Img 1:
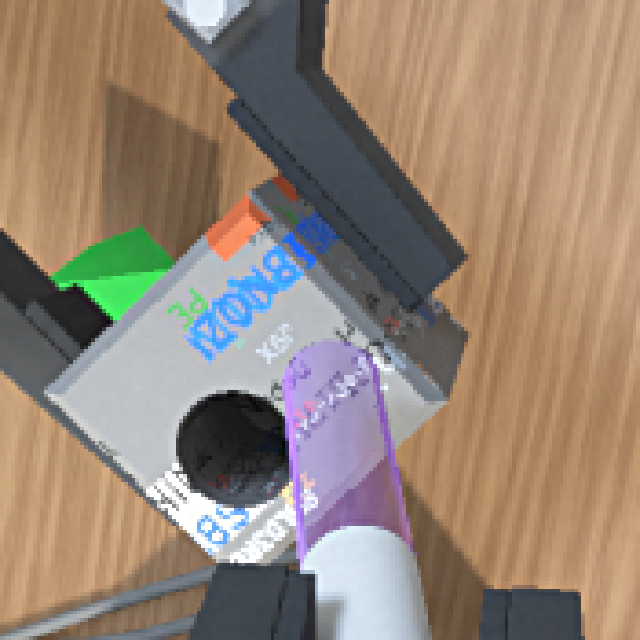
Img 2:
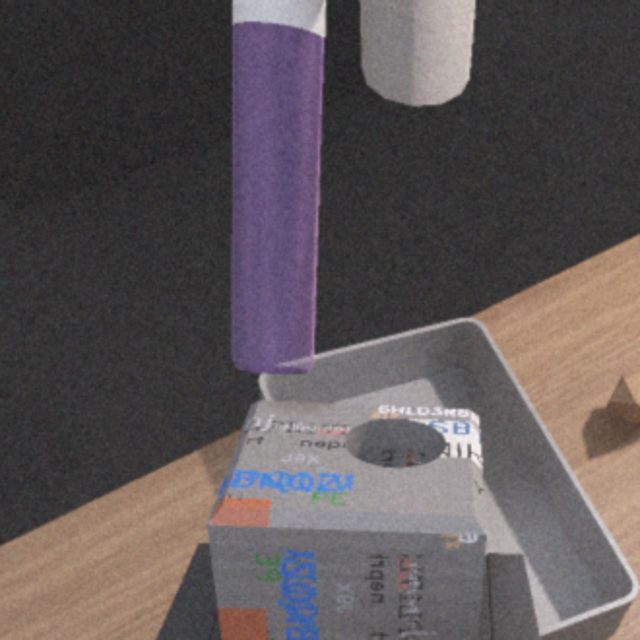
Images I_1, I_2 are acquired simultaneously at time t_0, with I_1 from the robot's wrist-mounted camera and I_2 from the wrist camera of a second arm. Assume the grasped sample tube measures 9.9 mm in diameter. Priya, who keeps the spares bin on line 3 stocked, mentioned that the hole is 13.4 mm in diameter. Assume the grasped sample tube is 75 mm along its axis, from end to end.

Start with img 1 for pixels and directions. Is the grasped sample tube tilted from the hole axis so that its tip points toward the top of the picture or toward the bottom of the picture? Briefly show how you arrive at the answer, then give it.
Tip at (331, 380)
30 mm back along its center line: (353, 531)
If it were straight, that would be at (285, 452)
The difference has a component of 83.6 px toward the bottom of the picture
At about 11.01 px/mm, that's 83.6 / 11.01 = 7.6 mm
Its back end leans asin(7.6 / 30) = 15° that way, so its tip points toward the top of the picture
Answer: up
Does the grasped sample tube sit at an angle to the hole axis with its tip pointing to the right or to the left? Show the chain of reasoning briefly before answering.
Tip at (331, 380)
30 mm back along its center line: (353, 531)
If it were straight, that would be at (285, 452)
The difference has a component of 60.1 px to the right
At about 11.38 px/mm, that's 60.1 / 11.38 = 5.3 mm
Its back end leans asin(5.3 / 30) = 10° that way, so its tip points to the left
Answer: left
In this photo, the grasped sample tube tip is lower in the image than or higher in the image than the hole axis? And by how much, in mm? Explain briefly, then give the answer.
Tip at (331, 380), hole at (236, 450)
Gap along the axis ≈ 9.1 mm
Pushed straight in, it lands at (342, 362)
Its miss has a component of 86.9 px toward the top of the picture
Scale that way ≈ 9.06 px/mm
Offset = 86.9 / 9.06 = 9.6 mm
Answer: 9.6 mm higher
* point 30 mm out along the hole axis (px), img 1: (177, 530)
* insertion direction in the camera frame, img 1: [-0.04, -0.34, 0.94]
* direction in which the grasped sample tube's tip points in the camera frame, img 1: [-0.21, -0.56, 0.80]
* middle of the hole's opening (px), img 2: (395, 442)
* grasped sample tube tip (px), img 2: (272, 369)
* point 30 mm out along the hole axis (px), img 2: (399, 206)
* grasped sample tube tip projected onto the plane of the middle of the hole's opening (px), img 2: (277, 433)
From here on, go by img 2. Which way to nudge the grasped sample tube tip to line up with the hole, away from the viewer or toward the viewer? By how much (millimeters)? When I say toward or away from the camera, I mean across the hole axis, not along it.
2.5 mm toward
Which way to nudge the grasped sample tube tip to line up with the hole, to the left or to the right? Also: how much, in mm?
15.3 mm right
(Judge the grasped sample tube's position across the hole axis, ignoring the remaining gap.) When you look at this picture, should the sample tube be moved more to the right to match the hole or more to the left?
right
